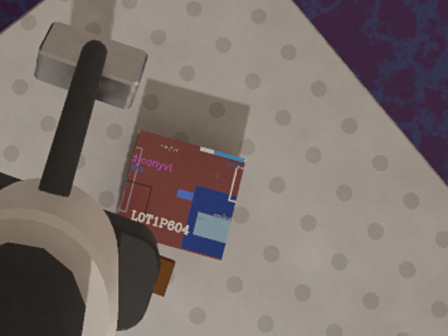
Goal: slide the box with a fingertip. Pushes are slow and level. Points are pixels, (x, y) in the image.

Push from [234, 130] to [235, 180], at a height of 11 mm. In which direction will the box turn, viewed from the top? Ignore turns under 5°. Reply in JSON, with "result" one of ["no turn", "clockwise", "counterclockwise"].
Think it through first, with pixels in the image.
In the image, it goes mostly down.
The center of mass is at [178, 192].
The push's line passes right of the center of mass.
Pushing down, right of the center of mass, turns it clockwise.
Answer: {"result": "clockwise"}
